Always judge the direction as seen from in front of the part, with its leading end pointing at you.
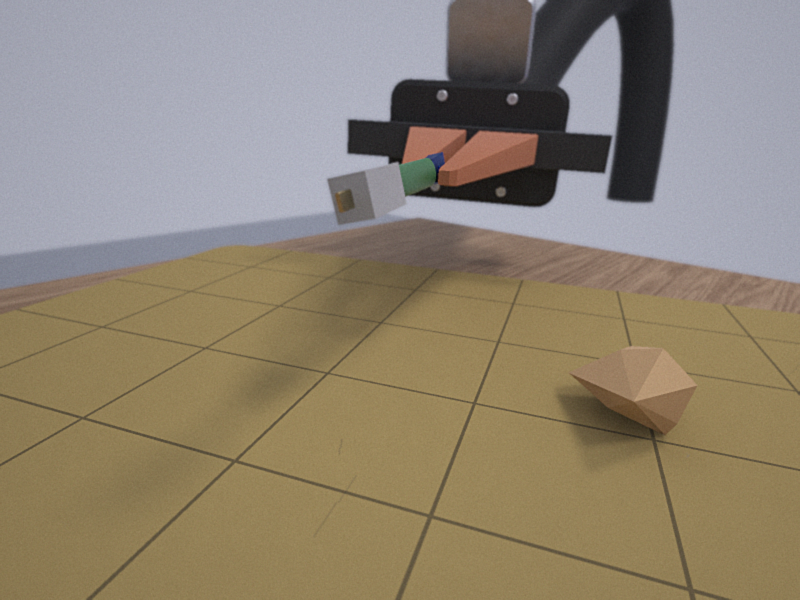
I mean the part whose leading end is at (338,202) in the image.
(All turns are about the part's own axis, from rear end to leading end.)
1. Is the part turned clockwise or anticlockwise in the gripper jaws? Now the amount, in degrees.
16 deg anticlockwise
